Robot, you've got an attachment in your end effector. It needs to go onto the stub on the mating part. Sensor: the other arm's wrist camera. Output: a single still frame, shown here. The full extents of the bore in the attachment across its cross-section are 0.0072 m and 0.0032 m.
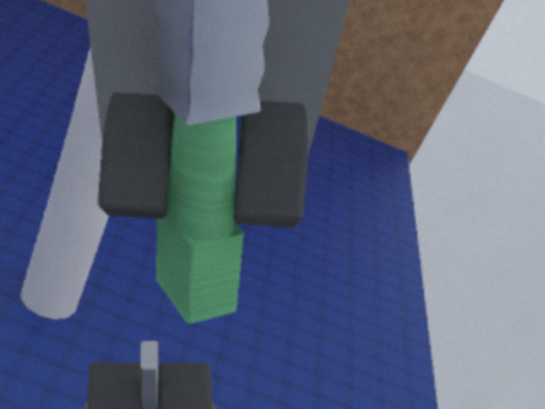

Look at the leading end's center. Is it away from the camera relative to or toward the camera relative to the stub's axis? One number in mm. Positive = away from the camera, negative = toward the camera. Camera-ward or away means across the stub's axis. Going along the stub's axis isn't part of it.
0.6

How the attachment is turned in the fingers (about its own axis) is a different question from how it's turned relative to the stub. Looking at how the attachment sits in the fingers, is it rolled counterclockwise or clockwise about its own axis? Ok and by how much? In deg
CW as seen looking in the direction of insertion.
Counterclockwise, 29°

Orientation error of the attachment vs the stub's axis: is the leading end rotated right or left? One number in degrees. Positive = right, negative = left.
-1

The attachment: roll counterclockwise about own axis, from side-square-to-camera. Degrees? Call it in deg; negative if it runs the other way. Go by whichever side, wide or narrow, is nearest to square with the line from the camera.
27

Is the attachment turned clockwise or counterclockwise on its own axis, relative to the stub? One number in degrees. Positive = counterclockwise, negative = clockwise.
23
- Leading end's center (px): [195, 295]
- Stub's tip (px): [149, 355]
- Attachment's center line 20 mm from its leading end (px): [201, 179]
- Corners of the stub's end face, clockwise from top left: [141, 341], [158, 341], [158, 369], [141, 369]
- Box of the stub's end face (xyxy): [141, 341, 158, 369]
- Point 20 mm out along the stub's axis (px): [149, 251]
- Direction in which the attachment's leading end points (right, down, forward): [-0.01, 0.74, 0.67]
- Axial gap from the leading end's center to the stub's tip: 11.7 mm
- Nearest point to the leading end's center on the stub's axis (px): [149, 297]
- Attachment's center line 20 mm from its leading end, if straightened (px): [200, 179]
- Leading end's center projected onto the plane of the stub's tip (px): [192, 353]
